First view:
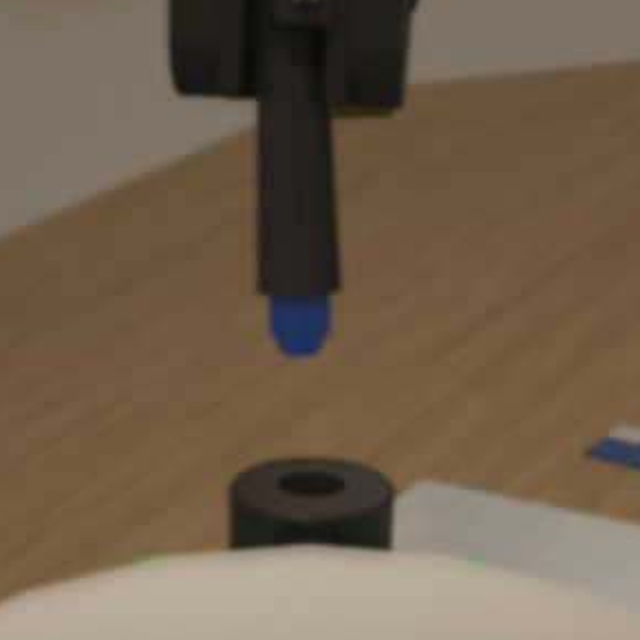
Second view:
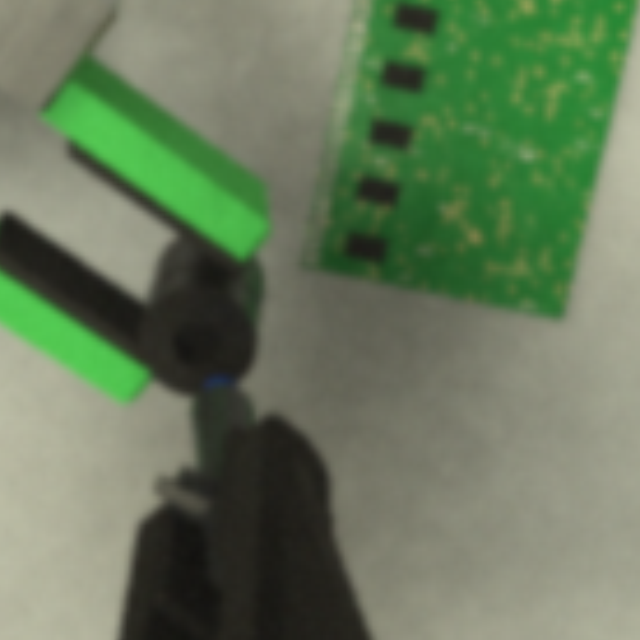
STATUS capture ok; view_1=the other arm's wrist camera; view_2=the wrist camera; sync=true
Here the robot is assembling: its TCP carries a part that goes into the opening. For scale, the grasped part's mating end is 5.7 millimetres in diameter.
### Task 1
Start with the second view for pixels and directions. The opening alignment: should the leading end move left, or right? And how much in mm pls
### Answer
left, 3.9 mm
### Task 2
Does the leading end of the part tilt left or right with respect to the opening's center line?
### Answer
left
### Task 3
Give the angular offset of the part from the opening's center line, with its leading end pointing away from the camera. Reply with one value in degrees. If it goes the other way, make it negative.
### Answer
-0.1
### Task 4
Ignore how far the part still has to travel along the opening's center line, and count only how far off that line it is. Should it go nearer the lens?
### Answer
Yes
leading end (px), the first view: [300, 352]
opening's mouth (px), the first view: [311, 484]
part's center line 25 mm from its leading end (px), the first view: [292, 67]
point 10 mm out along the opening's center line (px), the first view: [313, 380]
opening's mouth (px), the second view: [197, 344]
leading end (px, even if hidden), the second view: [220, 392]
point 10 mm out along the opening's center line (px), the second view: [191, 376]
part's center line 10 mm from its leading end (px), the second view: [223, 429]
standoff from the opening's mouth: 11.5 mm
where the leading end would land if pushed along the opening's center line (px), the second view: [226, 354]
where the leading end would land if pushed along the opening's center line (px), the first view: [298, 469]
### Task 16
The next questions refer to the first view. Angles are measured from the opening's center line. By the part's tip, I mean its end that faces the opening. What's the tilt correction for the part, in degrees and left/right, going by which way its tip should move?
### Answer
2.6° left
